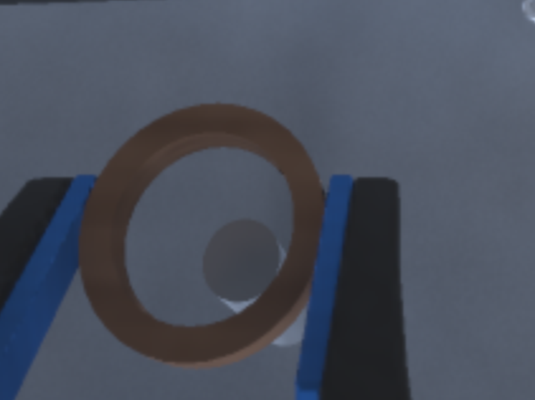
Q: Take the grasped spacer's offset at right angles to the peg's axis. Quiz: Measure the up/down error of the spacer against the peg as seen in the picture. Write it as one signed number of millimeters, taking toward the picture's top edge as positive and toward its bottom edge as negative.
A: -1.0 mm
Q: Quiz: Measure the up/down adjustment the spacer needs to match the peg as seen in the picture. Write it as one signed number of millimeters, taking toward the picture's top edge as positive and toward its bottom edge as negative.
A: +1.0 mm
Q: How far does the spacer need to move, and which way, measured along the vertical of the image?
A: 1.0 mm toward the top
